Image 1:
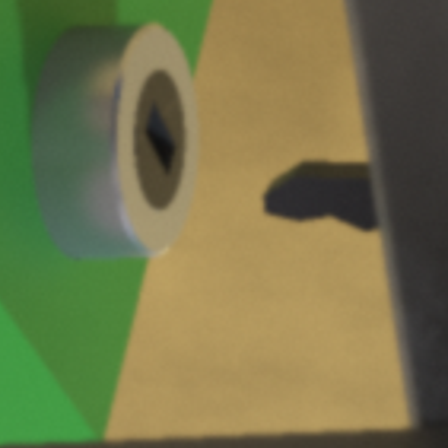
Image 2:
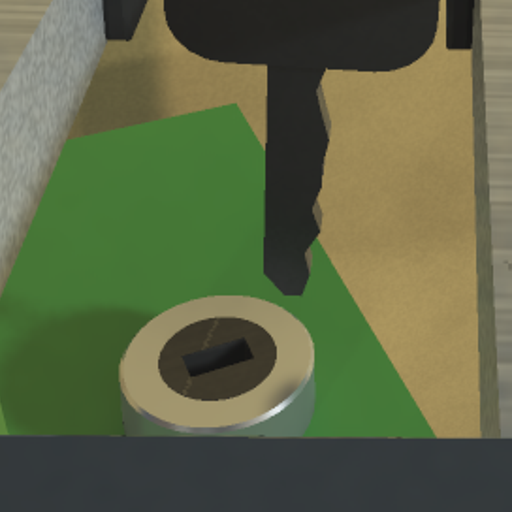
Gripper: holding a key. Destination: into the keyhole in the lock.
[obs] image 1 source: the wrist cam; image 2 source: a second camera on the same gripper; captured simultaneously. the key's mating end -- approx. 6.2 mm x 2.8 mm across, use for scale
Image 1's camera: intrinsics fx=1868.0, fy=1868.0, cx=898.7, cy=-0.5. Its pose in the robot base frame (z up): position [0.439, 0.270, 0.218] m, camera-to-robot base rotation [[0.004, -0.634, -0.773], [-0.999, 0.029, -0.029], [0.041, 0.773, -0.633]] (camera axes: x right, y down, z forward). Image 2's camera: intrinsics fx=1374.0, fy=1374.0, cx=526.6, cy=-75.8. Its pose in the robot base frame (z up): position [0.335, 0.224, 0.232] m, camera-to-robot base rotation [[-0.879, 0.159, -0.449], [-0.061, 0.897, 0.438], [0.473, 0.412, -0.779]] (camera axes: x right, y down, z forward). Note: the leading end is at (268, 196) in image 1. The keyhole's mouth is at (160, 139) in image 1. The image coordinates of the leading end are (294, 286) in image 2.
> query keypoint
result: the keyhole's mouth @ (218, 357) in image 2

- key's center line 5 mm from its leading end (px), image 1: (324, 198)
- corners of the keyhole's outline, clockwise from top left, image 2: (181, 356), (244, 337), (254, 358), (190, 378)
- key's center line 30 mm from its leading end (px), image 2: (302, 49)
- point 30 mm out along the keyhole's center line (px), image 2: (207, 118)
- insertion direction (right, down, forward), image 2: [-0.07, 0.90, 0.44]
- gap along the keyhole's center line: 7 mm
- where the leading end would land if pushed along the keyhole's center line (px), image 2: (294, 339)
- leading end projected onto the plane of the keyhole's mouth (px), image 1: (185, 199)
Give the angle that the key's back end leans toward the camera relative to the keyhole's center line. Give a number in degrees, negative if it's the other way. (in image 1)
+2
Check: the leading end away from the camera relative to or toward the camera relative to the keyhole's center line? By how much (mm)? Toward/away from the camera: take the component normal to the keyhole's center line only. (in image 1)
away, 6 mm
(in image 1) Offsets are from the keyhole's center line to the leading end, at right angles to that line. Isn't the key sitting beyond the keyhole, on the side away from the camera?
Yes
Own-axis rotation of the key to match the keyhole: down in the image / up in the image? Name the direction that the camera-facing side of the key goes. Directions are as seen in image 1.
down
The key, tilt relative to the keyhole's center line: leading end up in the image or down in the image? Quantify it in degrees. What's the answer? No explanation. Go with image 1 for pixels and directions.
up, 4 degrees
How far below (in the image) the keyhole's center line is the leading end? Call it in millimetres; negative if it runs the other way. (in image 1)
+5
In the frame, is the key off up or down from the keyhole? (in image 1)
down
